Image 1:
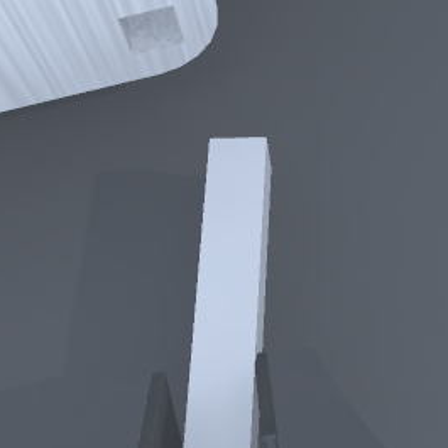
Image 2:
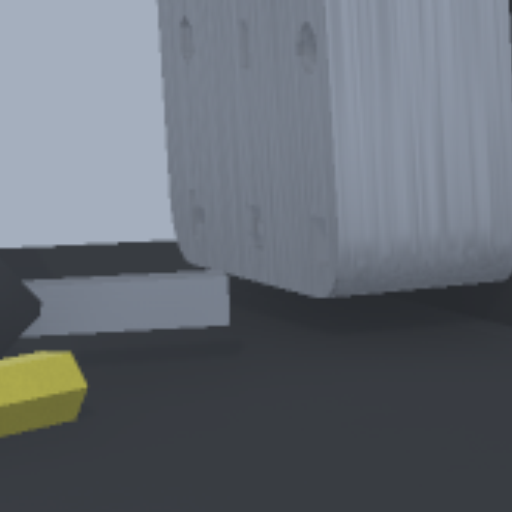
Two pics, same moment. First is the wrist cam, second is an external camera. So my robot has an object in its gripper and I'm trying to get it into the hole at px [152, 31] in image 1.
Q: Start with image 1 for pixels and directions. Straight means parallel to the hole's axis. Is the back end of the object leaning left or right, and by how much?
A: Left, 12.6°

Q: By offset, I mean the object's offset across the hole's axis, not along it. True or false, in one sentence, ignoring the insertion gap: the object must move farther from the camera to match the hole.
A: False, it must not move farther from the camera.

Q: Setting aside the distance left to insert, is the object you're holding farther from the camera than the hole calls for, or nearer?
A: Farther

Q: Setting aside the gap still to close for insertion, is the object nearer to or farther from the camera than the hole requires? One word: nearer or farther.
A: farther

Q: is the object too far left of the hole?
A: no
